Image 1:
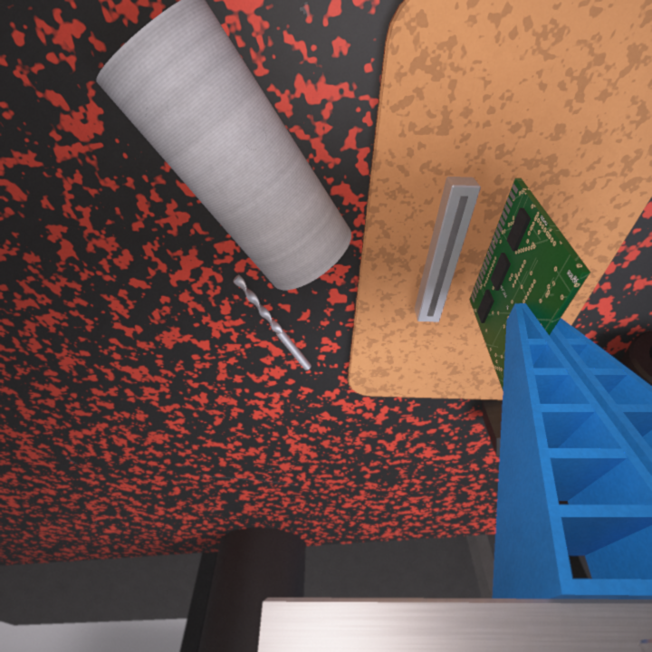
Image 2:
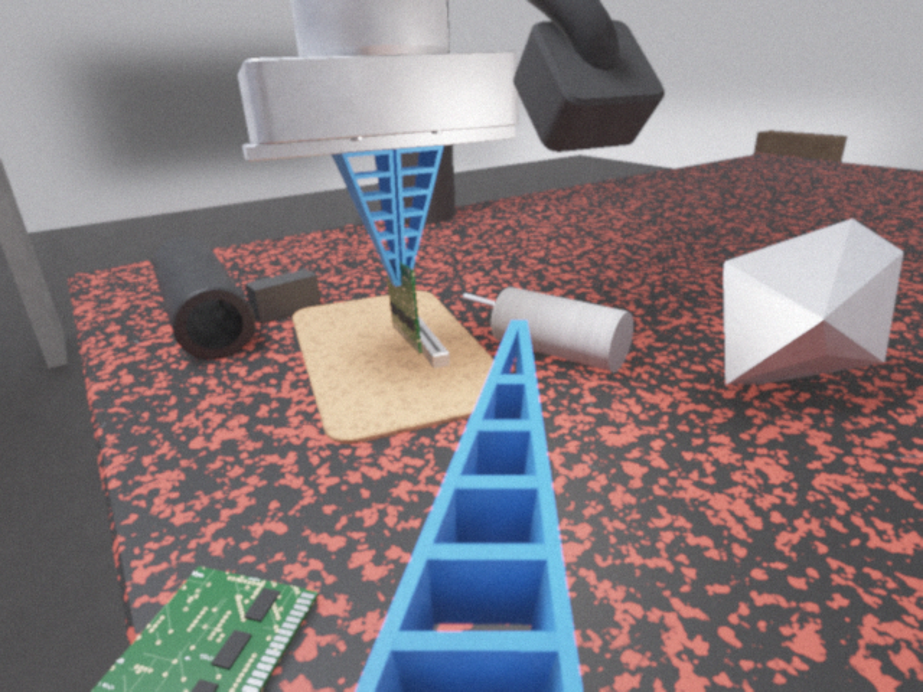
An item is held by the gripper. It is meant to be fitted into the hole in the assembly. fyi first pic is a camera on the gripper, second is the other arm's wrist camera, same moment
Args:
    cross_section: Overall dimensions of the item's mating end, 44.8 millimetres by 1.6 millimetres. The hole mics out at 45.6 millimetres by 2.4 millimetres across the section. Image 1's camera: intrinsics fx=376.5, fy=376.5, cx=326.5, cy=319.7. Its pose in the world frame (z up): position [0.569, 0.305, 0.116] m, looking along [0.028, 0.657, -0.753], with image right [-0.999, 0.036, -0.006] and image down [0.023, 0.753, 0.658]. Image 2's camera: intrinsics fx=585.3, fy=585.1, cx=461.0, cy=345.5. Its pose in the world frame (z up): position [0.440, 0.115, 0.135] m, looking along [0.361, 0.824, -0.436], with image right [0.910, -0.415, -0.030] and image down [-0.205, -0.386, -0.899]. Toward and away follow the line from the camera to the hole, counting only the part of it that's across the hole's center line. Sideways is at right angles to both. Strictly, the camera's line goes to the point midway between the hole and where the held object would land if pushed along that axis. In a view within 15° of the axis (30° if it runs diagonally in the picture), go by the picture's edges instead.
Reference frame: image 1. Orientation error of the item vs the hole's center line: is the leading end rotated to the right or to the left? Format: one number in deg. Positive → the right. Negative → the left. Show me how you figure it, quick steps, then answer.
Leading end at [491, 246]
20 mm back along its center line: [512, 290]
If it were straight, that would be at [515, 284]
The difference has a component of 4.5 px to the left
At about 4.08 px/mm, that's 4.5 / 4.08 = 1.1 mm
Its rear end leans asin(1.1 / 20) = 3° that way, so its leading end points to the right
So: +3
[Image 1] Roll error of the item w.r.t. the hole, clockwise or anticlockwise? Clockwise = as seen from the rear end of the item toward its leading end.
anticlockwise
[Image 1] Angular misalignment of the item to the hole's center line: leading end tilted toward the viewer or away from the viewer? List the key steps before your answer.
If it were straight, the item would be seen about 37° from end-on
It's seen about 42° from end-on
Its rear end leans 42 - 37 = 5° away from the viewer, so its leading end points toward the viewer
So: toward
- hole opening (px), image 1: [445, 263]
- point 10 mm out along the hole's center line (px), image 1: [452, 281]
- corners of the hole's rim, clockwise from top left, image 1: [460, 195], [468, 196], [433, 316], [426, 316]
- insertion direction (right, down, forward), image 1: [0.01, -0.66, 0.75]
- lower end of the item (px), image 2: [406, 339]
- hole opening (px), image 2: [424, 333]
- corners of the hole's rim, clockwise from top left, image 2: [410, 317], [414, 317], [441, 351], [436, 352]
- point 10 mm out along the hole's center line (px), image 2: [423, 315]
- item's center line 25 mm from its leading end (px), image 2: [401, 290]
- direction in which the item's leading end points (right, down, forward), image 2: [0.07, 0.93, 0.35]
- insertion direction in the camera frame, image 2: [0.03, 0.90, 0.44]
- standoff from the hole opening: 2.4 mm
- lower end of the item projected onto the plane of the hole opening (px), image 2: [406, 343]
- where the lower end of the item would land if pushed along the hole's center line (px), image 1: [488, 242]
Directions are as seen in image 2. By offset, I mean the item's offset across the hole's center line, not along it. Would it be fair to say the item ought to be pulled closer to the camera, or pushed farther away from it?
pushed
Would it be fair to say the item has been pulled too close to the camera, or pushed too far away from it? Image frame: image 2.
pulled
